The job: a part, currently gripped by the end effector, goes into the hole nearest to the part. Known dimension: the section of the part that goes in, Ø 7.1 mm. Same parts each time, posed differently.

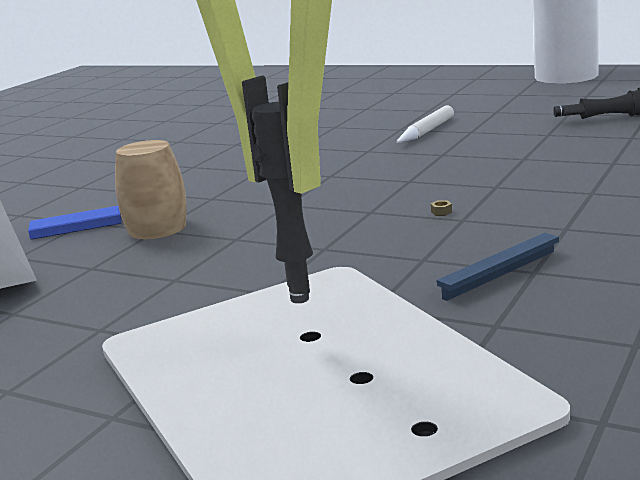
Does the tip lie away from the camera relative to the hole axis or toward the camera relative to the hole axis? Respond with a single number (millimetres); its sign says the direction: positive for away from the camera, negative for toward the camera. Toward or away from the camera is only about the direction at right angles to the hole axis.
-4
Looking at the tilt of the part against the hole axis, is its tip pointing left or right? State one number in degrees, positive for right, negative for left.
0
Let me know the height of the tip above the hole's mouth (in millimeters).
18

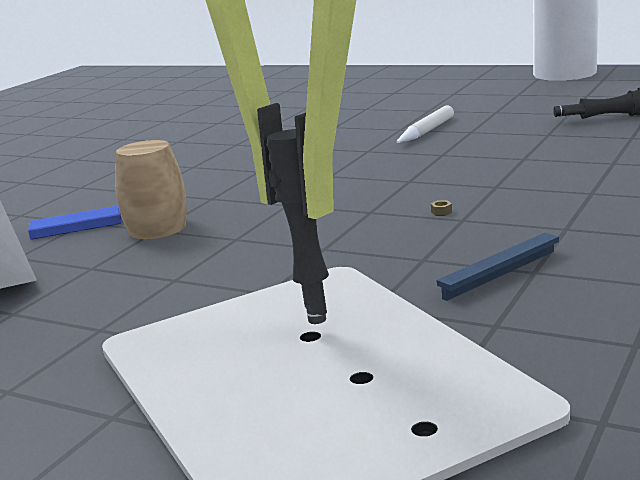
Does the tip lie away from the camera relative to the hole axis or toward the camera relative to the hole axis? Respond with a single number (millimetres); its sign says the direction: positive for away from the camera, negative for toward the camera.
+2
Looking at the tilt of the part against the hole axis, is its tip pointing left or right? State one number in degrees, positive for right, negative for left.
+2
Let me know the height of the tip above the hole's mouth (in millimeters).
6

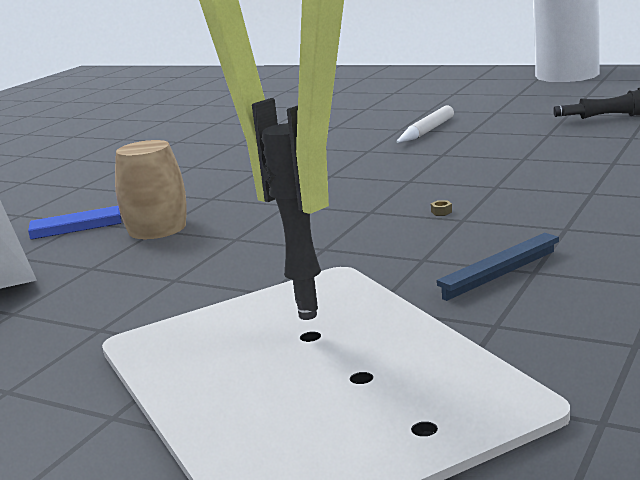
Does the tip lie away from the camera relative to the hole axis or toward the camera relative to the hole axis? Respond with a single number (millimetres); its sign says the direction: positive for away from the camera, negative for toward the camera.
0
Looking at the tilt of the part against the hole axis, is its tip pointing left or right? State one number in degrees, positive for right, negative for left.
0
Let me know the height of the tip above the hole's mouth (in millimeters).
9

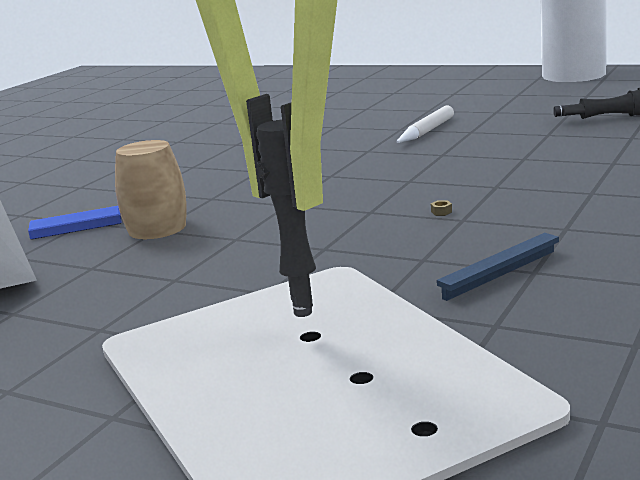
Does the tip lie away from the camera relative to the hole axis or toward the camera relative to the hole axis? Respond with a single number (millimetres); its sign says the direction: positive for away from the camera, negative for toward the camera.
0
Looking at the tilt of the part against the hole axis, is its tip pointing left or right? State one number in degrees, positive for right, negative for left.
0
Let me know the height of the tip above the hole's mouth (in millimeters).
11

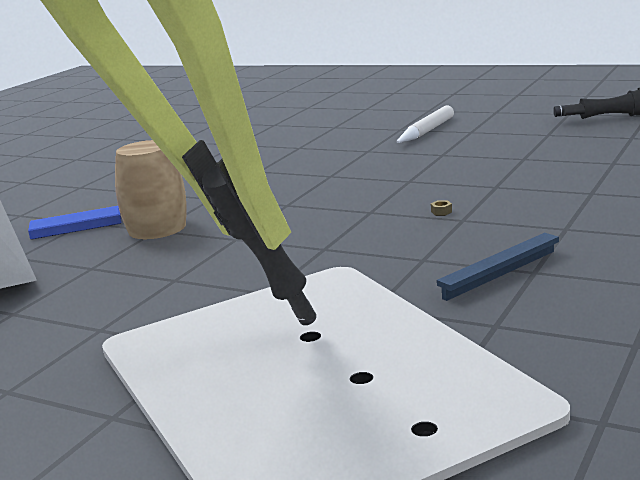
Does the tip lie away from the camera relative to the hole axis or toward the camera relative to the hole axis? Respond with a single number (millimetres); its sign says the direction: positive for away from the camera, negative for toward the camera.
0
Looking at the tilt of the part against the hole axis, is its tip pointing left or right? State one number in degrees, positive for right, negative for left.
+18
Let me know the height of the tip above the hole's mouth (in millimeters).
8

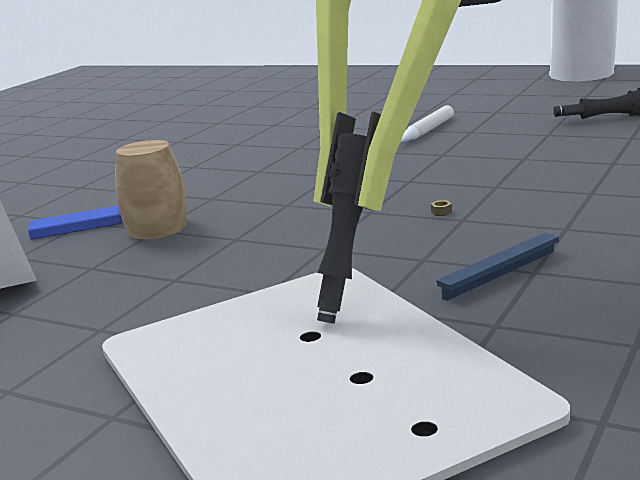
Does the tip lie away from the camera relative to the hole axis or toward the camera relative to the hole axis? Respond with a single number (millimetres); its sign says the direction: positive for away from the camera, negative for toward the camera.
+6
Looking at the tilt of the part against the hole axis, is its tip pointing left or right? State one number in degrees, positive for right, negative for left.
-18
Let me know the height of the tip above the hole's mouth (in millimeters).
2

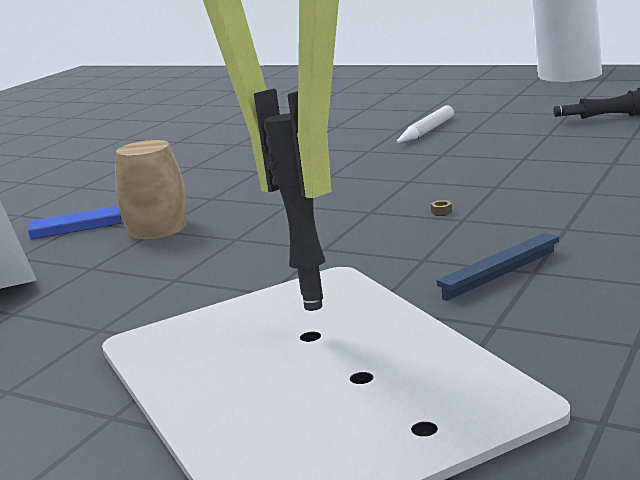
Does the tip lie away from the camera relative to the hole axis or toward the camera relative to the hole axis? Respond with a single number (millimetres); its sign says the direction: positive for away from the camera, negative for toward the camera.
+1
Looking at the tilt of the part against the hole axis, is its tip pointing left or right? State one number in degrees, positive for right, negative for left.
+1
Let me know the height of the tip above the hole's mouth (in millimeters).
12

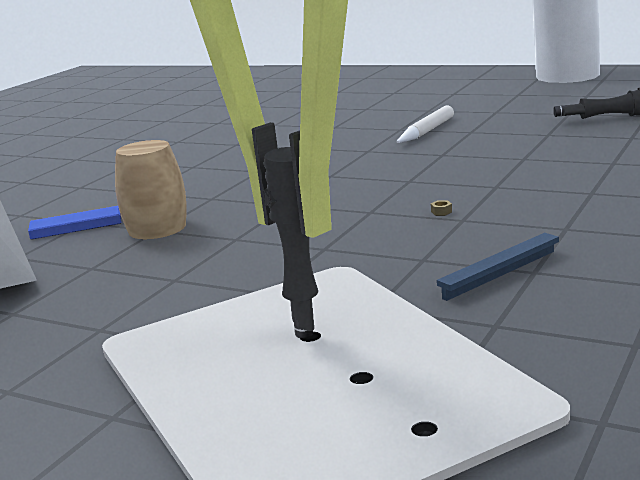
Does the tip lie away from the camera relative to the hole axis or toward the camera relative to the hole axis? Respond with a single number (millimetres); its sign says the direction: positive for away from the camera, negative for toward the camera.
+2
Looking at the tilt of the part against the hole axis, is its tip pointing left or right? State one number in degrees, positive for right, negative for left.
-2
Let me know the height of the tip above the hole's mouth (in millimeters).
0
